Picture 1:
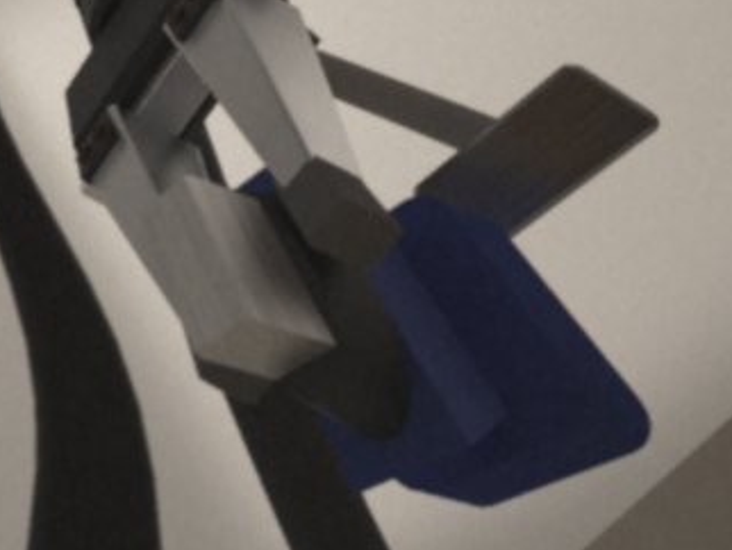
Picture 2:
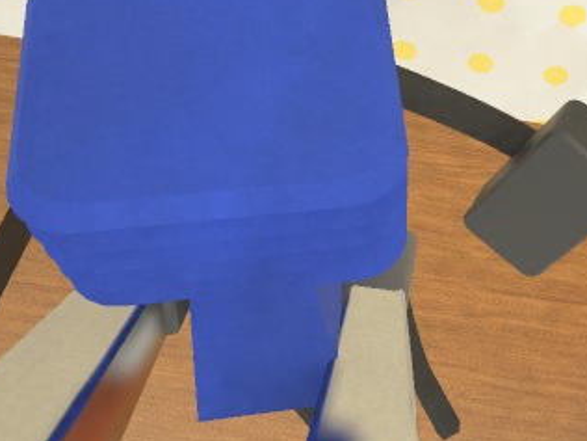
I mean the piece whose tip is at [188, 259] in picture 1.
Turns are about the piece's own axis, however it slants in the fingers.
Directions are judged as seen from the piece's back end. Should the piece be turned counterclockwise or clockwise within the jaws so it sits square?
clockwise
